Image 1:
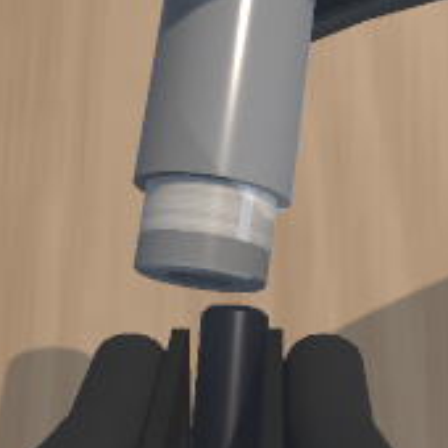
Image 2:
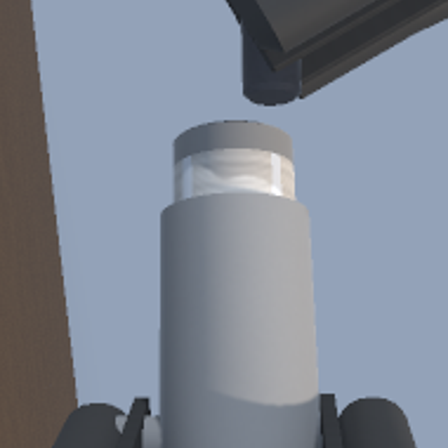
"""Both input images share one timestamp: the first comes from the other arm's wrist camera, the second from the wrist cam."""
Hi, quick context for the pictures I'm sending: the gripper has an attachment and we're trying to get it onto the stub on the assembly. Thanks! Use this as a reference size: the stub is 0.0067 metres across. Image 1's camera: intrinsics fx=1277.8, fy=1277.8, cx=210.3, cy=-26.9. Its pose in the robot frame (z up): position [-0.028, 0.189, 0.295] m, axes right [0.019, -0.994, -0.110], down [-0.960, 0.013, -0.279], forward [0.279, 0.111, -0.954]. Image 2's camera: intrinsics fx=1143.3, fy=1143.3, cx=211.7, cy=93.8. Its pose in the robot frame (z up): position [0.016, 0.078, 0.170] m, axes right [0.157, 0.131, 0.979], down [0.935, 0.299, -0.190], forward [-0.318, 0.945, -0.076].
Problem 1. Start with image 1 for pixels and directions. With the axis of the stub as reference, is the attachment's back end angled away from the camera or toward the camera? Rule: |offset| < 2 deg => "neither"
neither

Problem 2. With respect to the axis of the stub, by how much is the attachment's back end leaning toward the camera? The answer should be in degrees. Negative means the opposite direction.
1.1

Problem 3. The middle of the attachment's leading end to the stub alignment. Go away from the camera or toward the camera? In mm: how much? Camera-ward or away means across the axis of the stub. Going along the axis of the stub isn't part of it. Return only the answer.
toward, 6 mm

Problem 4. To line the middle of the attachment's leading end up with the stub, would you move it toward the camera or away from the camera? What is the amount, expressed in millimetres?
toward, 6 mm

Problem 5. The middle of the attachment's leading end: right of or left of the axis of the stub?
left

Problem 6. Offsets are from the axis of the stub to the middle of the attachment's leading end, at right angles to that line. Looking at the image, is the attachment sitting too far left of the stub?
Yes

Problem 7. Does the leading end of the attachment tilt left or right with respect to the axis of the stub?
left

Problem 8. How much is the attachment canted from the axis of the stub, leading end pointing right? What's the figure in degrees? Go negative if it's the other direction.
-3.3
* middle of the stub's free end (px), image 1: (235, 309)
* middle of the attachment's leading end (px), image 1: (199, 279)
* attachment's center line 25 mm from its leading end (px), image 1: (231, 52)
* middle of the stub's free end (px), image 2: (272, 97)
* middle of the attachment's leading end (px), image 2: (232, 142)
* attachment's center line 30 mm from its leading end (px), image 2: (239, 407)
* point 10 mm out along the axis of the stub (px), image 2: (275, 182)
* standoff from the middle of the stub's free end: 4 mm
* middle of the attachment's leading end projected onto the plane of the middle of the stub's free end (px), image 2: (231, 113)
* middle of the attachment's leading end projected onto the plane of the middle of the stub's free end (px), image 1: (196, 314)

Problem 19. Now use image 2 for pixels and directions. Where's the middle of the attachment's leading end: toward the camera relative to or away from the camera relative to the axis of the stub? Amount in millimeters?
away, 5 mm

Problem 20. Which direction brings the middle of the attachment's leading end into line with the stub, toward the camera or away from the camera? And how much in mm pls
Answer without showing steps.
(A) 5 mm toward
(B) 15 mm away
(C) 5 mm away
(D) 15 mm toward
A

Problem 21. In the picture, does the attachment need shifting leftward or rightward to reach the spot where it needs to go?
It needs shifting rightward.

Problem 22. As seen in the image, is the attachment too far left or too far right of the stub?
Too far left
